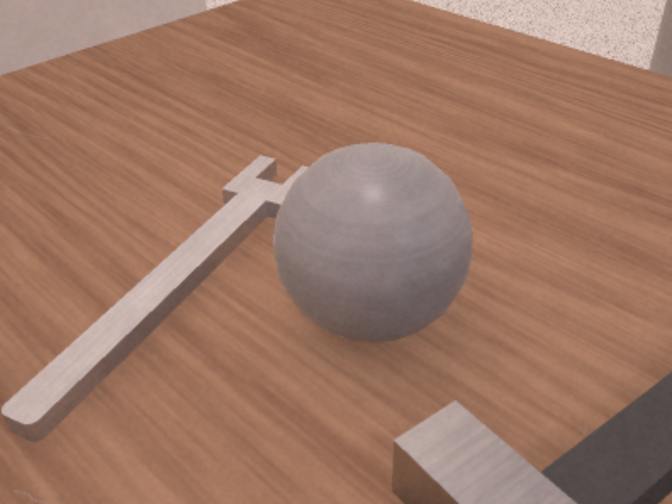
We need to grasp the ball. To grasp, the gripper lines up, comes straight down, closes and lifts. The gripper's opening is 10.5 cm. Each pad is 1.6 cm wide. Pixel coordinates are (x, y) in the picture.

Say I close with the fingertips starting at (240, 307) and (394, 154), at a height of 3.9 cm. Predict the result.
It's held firmly, and lifts cleanly.
